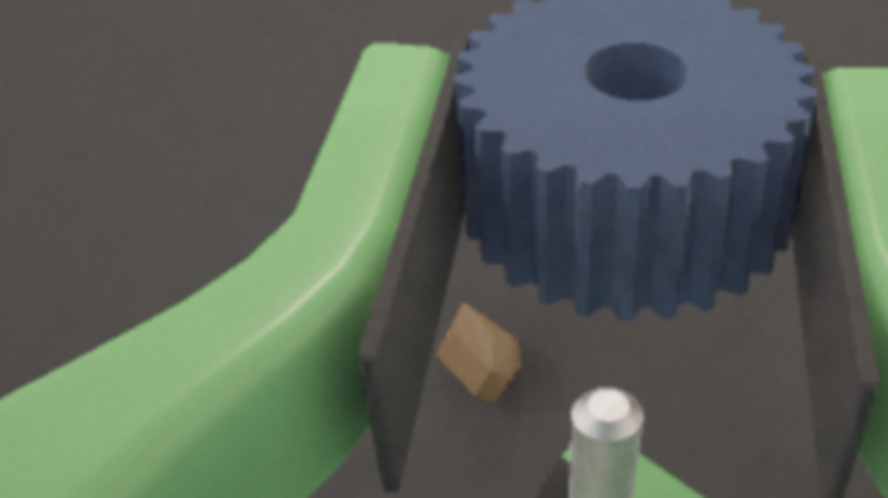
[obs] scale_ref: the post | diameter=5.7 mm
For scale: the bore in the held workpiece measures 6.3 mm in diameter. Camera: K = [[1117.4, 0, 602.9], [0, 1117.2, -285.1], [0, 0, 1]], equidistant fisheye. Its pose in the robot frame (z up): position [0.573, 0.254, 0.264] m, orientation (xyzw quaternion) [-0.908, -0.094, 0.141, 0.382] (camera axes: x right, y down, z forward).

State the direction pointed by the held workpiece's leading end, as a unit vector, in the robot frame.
[-0.06, -0.47, -0.88]

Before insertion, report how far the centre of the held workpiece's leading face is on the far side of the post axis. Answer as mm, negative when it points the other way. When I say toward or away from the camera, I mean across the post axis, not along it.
-1.5

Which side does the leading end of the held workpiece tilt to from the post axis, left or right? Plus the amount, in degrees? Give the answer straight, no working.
right, 1 degree

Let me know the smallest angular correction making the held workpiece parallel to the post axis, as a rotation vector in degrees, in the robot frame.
[0, 1, 0]

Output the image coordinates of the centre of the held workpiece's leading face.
(628, 201)

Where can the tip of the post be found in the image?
(608, 405)

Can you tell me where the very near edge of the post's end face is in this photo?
(607, 420)

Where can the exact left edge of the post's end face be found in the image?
(588, 404)

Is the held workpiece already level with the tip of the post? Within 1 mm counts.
no

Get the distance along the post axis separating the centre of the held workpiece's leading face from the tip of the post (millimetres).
24.6 mm

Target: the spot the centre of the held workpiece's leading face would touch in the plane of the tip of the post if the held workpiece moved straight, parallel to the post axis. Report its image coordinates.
(612, 420)
